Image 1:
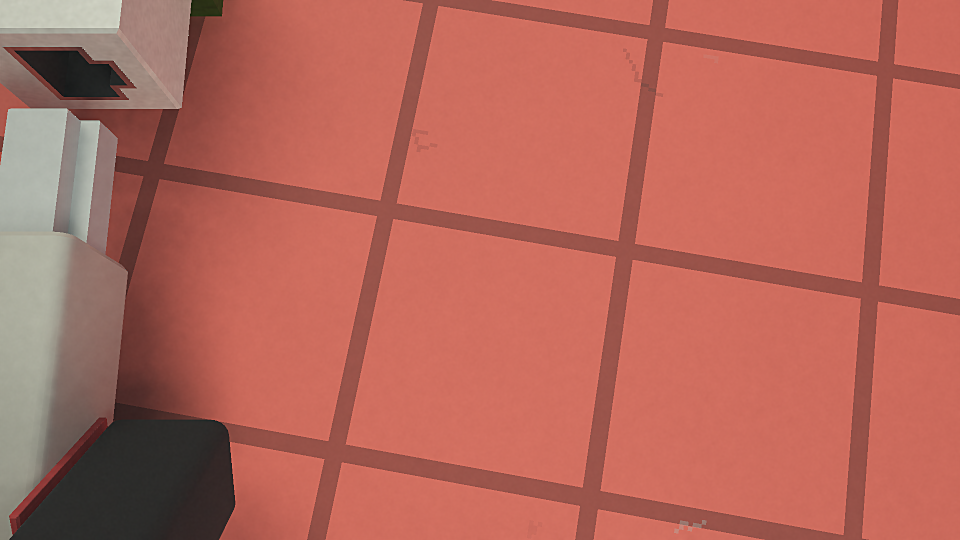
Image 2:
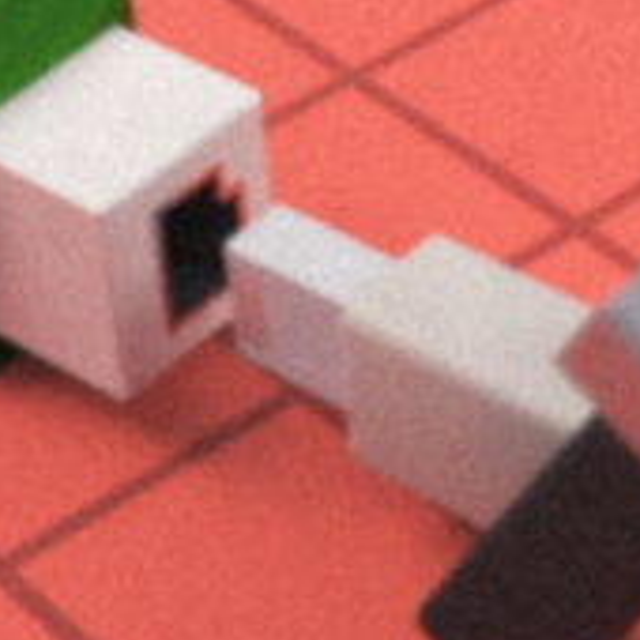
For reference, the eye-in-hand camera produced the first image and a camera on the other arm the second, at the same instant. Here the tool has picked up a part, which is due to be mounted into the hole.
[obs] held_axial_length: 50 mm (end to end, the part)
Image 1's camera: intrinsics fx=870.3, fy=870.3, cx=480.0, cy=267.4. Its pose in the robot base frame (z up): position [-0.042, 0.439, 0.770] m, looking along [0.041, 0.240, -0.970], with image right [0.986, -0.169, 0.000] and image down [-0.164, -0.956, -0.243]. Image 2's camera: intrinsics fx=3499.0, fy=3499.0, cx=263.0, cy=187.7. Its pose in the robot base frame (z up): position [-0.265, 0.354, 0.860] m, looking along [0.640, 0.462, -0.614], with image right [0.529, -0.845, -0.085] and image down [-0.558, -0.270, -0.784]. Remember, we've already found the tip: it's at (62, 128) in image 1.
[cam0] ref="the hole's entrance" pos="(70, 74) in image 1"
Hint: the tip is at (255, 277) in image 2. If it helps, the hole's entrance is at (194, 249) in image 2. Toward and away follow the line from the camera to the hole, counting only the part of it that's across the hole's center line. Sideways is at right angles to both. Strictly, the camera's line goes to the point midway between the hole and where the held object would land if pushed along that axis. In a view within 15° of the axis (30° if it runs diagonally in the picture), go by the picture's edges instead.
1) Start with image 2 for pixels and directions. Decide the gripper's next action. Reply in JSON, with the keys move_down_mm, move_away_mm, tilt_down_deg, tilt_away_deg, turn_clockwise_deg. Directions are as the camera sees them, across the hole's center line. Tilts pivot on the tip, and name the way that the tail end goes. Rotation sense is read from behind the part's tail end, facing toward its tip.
{"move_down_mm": 0.2, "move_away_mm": 0.2, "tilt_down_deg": 0, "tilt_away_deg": 0, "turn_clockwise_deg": 0}
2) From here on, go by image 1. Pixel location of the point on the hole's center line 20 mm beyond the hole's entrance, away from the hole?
(49, 235)
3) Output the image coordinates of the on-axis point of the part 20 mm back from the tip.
(41, 294)
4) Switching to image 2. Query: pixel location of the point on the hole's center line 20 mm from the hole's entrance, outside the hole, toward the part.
(375, 340)
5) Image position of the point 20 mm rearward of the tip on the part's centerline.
(441, 371)
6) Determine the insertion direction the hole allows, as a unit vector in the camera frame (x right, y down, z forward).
[-0.74, -0.36, 0.56]
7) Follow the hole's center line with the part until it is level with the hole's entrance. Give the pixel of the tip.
(194, 246)
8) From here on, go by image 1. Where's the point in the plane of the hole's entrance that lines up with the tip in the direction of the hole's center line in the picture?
(69, 73)
